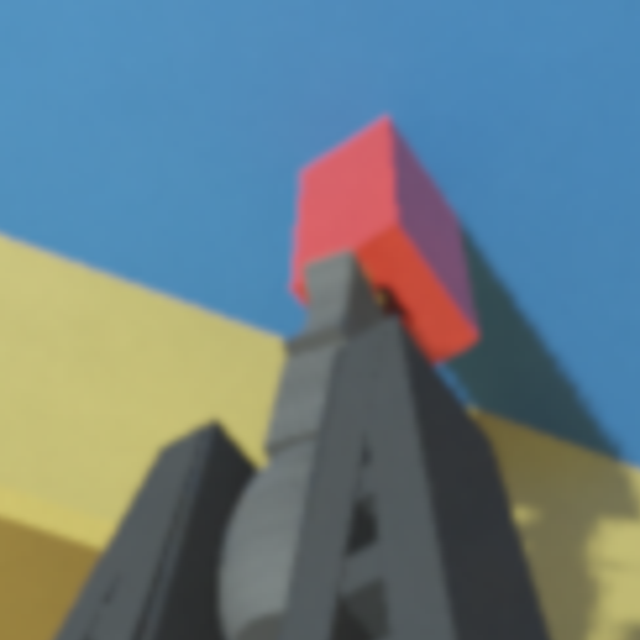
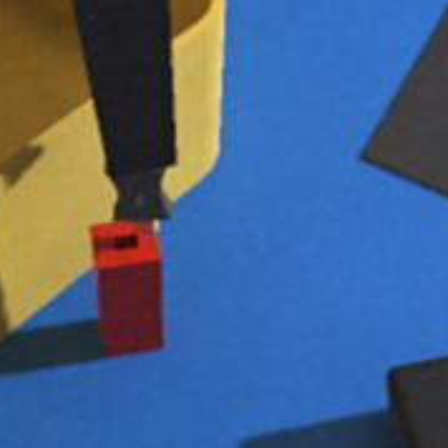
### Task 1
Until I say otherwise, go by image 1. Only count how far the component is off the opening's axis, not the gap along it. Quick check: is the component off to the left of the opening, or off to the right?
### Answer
It's off to the left.

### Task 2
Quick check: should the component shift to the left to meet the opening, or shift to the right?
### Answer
It should shift to the right.

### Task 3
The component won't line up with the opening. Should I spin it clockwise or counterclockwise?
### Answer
Spin it 12° counterclockwise.

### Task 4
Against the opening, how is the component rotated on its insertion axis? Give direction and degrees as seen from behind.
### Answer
Clockwise 12°

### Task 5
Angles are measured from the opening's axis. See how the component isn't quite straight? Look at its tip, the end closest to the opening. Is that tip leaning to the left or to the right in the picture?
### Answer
Right

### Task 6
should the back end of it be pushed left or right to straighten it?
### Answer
right

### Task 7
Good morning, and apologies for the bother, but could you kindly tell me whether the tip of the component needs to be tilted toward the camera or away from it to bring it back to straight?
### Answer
Away

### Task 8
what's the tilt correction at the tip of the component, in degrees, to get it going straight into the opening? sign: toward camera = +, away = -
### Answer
-7°

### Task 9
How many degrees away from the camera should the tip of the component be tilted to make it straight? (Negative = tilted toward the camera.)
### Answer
7°

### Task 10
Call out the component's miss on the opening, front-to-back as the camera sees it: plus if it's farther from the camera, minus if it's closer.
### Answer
-3.6 mm

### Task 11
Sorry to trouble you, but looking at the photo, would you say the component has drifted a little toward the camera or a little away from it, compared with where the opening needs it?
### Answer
toward

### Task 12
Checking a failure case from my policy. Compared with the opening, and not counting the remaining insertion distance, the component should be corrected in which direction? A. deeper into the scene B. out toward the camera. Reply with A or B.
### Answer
A
